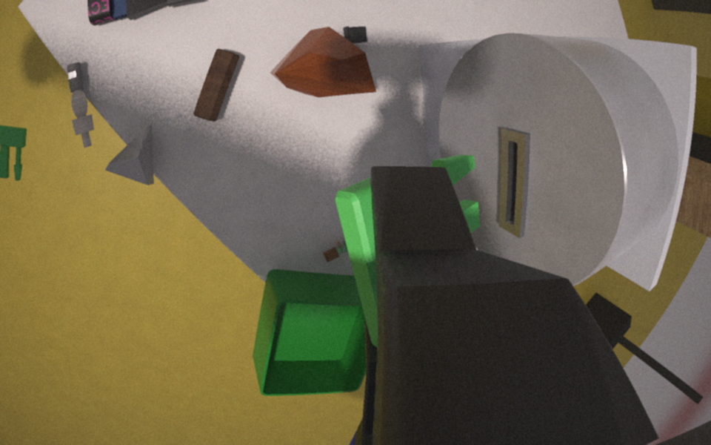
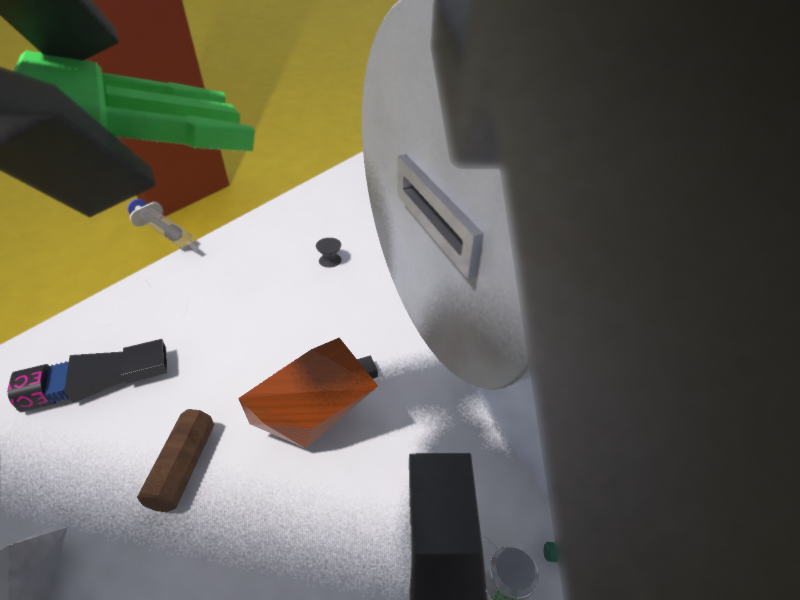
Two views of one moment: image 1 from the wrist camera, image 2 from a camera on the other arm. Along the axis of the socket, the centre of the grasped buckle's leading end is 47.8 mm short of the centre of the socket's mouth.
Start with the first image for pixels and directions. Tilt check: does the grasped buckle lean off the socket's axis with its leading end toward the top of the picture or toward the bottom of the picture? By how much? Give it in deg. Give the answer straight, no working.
Up, 10°

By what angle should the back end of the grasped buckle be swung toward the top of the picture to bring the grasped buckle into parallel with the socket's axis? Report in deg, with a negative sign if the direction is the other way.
10

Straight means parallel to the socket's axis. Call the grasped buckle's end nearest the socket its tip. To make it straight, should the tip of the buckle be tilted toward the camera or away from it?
The tip should be tilted 15° toward the camera.

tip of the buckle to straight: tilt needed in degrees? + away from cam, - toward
-15°

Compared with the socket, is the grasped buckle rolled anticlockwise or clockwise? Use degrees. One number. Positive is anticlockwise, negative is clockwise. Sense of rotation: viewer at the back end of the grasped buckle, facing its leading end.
6

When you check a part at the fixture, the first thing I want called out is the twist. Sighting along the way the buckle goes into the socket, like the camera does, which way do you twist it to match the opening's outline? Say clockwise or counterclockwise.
clockwise

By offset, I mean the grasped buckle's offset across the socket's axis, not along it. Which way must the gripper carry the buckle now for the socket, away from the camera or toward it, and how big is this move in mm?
Away from the camera, 33.3 mm.

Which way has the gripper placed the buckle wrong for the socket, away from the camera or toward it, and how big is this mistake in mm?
Toward the camera, 33.3 mm.

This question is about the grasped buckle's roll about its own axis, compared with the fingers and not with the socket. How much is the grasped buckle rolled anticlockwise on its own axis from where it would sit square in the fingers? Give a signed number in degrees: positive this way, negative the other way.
27
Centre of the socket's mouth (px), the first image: (511, 184)
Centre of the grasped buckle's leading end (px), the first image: (473, 212)
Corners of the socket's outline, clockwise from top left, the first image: (508, 140), (517, 142), (513, 226), (505, 221)
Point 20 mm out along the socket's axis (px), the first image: (477, 194)
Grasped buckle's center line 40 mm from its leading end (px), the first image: (370, 279)
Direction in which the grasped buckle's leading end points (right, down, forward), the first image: [0.77, -0.39, 0.51]
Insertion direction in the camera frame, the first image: [0.92, -0.27, 0.27]
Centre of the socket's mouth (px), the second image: (430, 212)
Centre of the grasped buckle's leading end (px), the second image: (236, 119)
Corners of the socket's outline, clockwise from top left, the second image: (403, 174), (463, 240), (461, 257), (402, 190)
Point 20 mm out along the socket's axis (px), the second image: (367, 228)
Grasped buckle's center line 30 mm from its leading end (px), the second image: (87, 98)
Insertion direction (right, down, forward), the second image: [0.91, -0.27, 0.31]
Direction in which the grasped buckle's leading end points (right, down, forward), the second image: [0.85, -0.05, 0.52]
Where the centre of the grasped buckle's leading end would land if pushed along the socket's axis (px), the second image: (416, 90)
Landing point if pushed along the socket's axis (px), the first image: (570, 178)

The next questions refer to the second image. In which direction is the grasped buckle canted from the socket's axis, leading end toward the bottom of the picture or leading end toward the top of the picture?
Down

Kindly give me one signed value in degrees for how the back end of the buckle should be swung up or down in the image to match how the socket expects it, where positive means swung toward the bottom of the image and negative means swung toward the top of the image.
+15°
